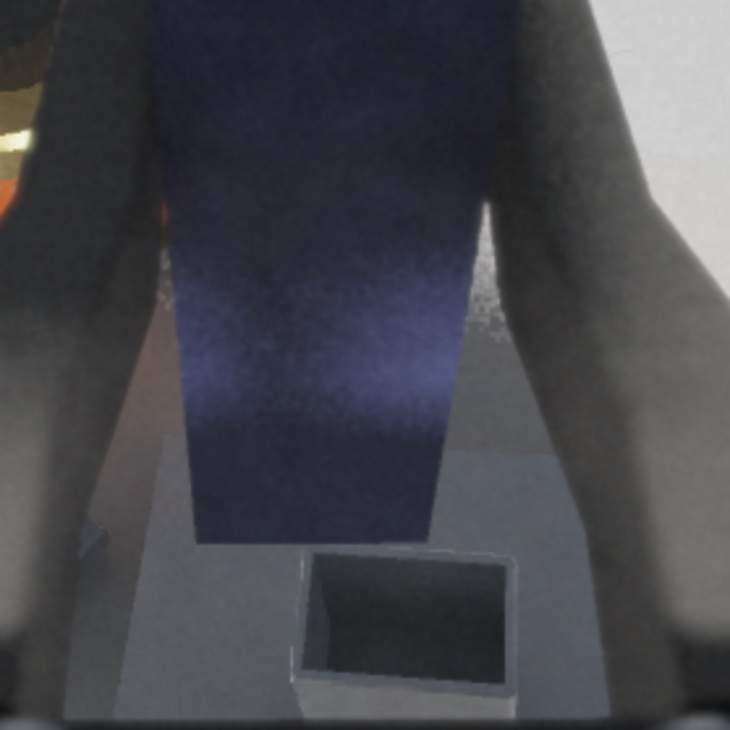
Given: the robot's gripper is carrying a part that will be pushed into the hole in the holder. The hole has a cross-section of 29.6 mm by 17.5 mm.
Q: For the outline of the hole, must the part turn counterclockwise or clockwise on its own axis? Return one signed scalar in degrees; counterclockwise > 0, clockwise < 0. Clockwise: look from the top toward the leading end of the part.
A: -7
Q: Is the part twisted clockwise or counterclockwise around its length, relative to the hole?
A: Counterclockwise
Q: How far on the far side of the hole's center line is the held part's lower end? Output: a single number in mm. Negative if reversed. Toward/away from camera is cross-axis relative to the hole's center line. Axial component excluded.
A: 5.0
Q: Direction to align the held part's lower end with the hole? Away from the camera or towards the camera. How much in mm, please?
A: Towards, 5.0 mm
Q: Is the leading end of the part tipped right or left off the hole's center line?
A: Left
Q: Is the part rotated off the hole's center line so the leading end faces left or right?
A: Left
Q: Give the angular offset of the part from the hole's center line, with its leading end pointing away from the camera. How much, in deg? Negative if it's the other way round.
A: -1
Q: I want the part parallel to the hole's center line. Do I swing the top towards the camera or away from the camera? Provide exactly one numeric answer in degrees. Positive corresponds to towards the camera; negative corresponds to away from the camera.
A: 1
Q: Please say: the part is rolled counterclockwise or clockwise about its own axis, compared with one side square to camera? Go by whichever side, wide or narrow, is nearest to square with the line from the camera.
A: Counterclockwise
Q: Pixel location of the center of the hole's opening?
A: x=405, y=616
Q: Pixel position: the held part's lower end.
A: x=310, y=484
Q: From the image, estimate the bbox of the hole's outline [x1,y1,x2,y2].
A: [301, 552, 505, 684]
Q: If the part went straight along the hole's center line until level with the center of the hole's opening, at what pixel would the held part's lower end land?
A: x=334, y=595
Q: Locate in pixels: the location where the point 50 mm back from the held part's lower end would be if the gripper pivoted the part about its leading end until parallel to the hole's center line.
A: x=265, y=279
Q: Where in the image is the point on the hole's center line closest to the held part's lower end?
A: x=391, y=507
